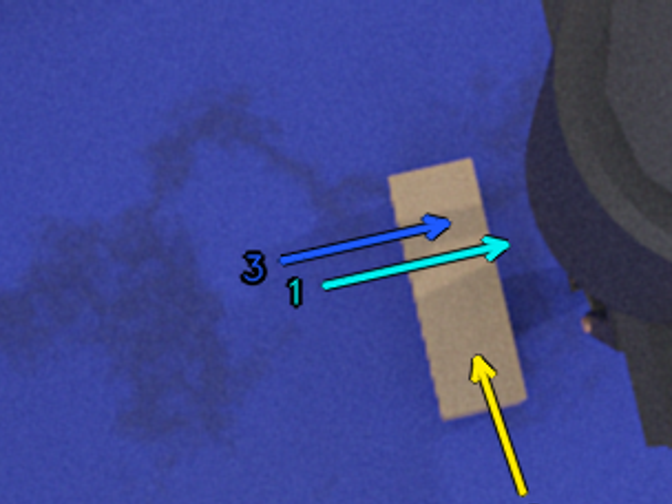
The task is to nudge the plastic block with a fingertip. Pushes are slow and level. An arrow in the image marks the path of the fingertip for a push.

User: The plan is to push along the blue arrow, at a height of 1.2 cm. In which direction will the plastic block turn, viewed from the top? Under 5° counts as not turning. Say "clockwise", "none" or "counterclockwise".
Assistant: clockwise

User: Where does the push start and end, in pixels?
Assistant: From (282, 260) to (445, 223)
